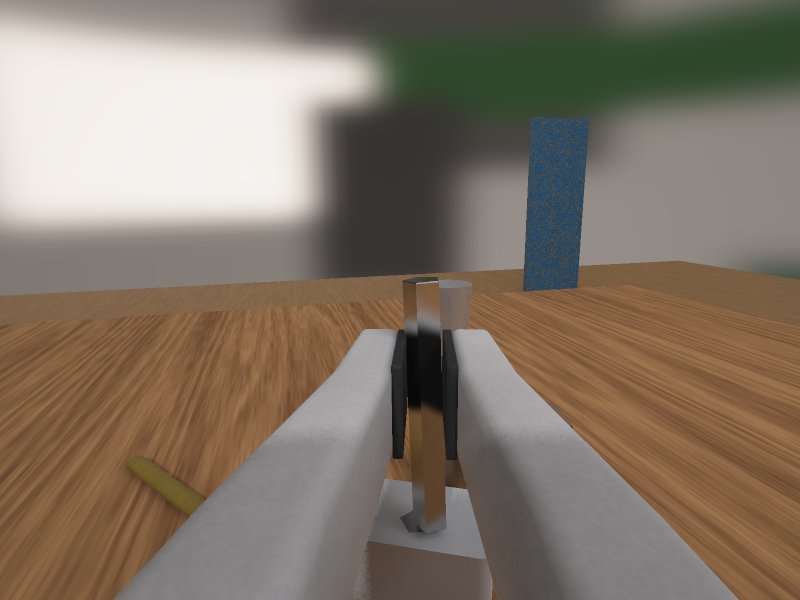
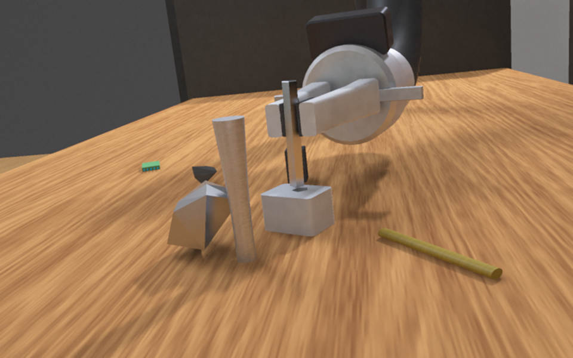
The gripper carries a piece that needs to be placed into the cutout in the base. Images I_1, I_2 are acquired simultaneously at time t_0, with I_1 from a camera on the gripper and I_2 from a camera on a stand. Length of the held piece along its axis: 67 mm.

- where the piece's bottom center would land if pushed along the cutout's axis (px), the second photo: [297, 188]
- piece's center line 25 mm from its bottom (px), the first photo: [428, 438]
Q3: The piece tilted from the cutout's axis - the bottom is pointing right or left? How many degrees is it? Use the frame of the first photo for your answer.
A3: 2° right
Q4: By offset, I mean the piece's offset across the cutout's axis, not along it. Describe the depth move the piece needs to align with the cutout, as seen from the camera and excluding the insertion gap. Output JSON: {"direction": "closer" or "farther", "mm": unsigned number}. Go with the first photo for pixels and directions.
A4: {"direction": "farther", "mm": 3.1}
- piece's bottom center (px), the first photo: [431, 522]
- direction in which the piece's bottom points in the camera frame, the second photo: [0.08, 0.96, 0.26]
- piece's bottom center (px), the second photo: [297, 185]
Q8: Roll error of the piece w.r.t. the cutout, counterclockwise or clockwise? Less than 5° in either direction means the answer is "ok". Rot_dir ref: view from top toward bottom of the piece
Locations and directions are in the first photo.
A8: counterclockwise
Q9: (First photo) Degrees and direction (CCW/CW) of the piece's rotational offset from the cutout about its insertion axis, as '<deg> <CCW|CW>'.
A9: 10 CCW
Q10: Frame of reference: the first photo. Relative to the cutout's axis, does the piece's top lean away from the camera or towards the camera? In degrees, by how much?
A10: 0°
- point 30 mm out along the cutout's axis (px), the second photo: [295, 143]
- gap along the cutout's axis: 0.19 cm
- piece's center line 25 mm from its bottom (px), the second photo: [294, 147]
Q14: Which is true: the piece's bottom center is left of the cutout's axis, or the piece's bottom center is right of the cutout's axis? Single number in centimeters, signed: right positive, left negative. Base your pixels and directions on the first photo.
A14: 0.33
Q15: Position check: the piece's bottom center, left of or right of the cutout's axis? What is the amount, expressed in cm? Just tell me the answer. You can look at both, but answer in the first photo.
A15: 0.33 cm right
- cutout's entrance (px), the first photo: [419, 520]
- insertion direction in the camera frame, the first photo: [0.01, 0.98, 0.21]
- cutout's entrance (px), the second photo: [300, 189]
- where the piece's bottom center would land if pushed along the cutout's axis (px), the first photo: [431, 528]
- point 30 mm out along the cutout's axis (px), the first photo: [419, 422]
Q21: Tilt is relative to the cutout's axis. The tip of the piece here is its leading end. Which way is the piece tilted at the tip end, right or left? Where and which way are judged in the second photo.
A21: Left
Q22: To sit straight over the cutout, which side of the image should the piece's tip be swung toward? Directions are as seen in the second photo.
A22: Right
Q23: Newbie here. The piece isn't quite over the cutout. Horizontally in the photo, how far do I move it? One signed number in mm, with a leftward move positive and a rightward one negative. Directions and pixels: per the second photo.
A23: -1.7 mm
